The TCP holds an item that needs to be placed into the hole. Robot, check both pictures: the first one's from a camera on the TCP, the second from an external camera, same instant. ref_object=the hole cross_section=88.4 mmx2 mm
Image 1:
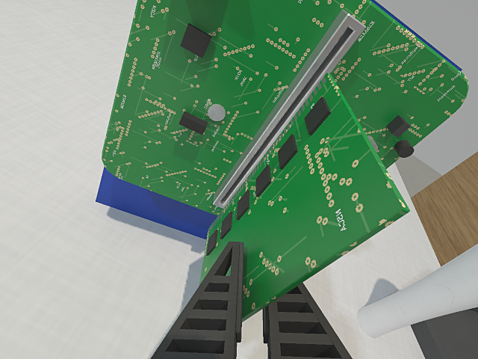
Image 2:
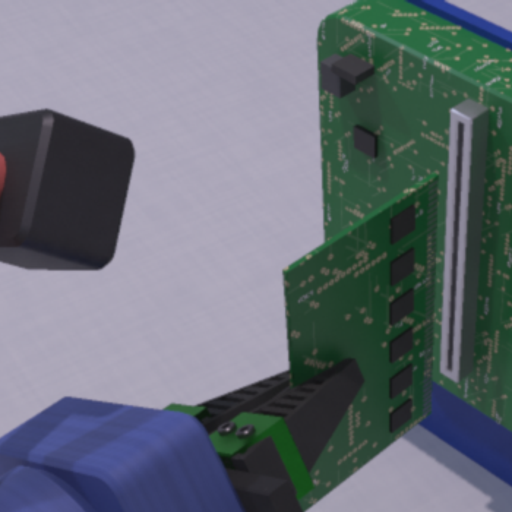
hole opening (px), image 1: [269, 139]
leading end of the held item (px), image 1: [254, 170]
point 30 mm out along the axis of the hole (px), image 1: [274, 192]
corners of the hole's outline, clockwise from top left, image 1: [344, 33], [349, 36], [224, 202], [220, 201]
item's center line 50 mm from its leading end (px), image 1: [254, 294]
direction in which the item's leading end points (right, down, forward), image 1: [0.04, -0.67, 0.74]
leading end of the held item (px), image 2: [433, 301]
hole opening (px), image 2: [453, 257]
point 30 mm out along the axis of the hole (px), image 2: [379, 309]
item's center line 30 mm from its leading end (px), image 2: [358, 355]
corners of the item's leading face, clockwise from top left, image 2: [434, 178], [439, 180], [431, 408], [427, 405]
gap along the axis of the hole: 7.9 mm
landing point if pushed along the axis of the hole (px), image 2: [451, 288]
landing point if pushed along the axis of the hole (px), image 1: [254, 158]
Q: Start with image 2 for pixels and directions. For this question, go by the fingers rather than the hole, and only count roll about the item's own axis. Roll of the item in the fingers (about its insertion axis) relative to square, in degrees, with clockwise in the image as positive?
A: 30°
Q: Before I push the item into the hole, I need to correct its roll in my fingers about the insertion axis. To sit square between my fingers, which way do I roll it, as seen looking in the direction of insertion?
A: Counterclockwise
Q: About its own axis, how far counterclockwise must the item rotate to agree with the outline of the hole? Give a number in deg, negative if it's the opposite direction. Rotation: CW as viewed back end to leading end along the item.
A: 0
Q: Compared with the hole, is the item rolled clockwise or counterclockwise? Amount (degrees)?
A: 0°
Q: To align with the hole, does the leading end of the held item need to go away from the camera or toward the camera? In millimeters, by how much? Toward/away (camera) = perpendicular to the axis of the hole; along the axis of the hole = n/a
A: toward, 9.3 mm
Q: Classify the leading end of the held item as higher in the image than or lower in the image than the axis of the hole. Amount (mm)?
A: lower, 6.7 mm
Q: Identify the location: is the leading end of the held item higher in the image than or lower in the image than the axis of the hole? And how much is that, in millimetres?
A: lower, 6.7 mm
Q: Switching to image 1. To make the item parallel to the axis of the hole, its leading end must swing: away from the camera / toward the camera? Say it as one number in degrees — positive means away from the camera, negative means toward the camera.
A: 0
